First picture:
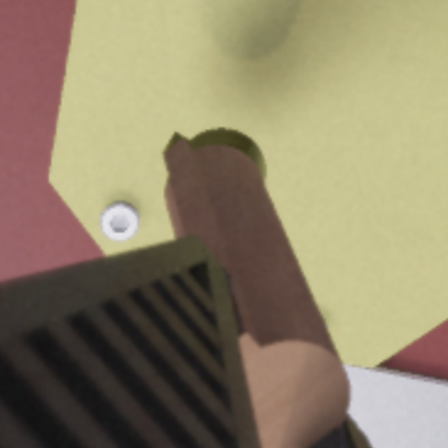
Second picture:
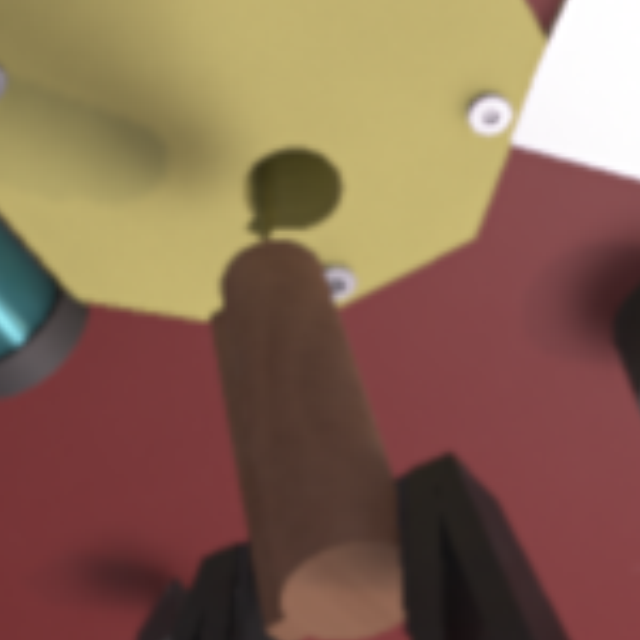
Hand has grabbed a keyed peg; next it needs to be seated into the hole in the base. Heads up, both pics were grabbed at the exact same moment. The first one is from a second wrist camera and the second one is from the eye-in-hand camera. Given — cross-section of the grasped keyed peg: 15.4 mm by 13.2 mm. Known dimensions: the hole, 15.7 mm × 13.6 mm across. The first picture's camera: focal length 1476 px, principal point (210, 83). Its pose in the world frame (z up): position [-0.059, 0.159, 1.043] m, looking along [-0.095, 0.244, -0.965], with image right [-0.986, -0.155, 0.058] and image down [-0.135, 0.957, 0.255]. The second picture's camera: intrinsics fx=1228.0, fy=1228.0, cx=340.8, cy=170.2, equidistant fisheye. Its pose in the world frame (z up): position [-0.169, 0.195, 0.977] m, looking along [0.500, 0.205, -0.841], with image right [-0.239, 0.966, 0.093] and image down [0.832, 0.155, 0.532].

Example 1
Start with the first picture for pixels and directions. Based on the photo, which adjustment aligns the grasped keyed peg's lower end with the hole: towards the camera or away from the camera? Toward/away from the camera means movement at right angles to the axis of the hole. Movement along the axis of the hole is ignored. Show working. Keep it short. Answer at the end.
The first picture: tip at (213, 191), hole at (220, 172)
The second picture: tip at (273, 284), hole at (293, 190)
Let g be the gap along the axis, d the offset away from the first picture's camera, and s the offset to the right in the first picture
s ≈ -1.4 mm
In the first picture it looks 2.3 mm out along the axis: 0.32 g + 0.95 d + 0.01 s = 2.3
In the second picture it looks 11.3 mm out along the axis: 0.55 g - 0.02 d - 0.84 s = 11.3
Solving: g = 18.3 mm, d = -3.7 mm
Answer: Away
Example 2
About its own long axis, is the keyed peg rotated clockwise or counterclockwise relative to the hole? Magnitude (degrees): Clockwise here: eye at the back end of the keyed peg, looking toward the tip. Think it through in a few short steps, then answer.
Across its tip, its midline runs from (175, 221) to (252, 160)
Matched to the hole, that would run from (187, 230) to (240, 151)
So it's rolled about 18° clockwise
Answer: Clockwise, 18°
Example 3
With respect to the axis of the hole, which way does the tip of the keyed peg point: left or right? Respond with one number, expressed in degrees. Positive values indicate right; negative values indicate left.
-4
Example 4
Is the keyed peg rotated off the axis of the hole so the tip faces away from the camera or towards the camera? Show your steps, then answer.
If it were straight, the keyed peg would be seen about 19° from end-on
It's seen about 25° from end-on
Its back end leans 25 - 19 = 6° away from the camera, so its tip points towards the camera
Answer: Towards
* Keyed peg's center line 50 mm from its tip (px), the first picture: (283, 391)
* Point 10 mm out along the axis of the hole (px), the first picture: (225, 195)
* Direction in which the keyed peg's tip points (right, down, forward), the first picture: [-0.14, -0.34, 0.93]
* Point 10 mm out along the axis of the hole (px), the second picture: (297, 232)
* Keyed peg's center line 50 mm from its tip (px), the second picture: (351, 580)
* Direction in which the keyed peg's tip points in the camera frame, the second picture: [-0.19, -0.46, 0.87]
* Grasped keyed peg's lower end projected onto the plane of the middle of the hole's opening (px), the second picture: (266, 202)
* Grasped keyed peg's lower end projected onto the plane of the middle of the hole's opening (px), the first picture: (206, 150)
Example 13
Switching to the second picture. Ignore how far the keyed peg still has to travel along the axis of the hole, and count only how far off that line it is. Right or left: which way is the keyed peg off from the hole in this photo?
It's off to the left.
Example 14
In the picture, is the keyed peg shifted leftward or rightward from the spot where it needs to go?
It's shifted leftward.
